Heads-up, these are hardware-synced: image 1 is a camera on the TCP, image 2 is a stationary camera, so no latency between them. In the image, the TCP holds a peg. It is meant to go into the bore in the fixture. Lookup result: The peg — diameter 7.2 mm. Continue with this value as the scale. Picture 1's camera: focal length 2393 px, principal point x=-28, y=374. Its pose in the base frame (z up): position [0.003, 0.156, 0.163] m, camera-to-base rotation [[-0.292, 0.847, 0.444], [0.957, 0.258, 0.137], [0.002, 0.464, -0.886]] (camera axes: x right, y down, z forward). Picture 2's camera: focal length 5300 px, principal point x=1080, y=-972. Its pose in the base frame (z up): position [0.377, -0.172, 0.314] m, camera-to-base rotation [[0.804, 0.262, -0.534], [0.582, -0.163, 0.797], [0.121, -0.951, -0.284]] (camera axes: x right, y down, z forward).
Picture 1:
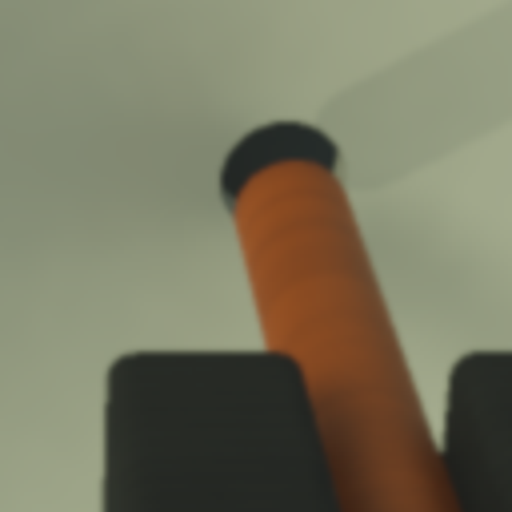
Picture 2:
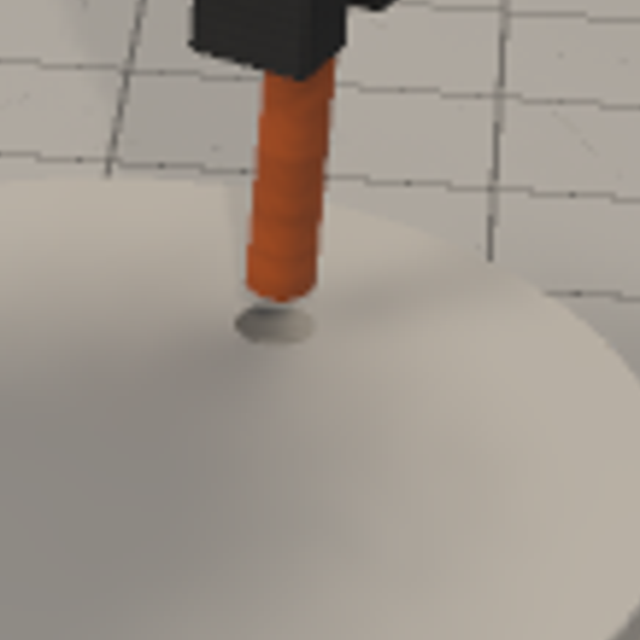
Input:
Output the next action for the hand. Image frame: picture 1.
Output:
It's lined up and straight, so guide it straight in.
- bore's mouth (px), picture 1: x=283, y=180
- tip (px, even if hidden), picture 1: x=291, y=210
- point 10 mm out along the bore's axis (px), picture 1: x=302, y=246
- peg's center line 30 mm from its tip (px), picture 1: x=362, y=448
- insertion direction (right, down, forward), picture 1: [0.00, -0.46, 0.89]
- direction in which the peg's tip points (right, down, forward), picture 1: [0.00, -0.46, 0.89]
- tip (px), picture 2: x=279, y=287
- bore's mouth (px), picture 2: x=275, y=324
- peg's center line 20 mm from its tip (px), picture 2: x=295, y=114
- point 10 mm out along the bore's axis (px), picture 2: x=283, y=239
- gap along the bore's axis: 4.5 mm
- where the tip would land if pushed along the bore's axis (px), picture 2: x=276, y=325
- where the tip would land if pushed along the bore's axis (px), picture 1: x=282, y=182
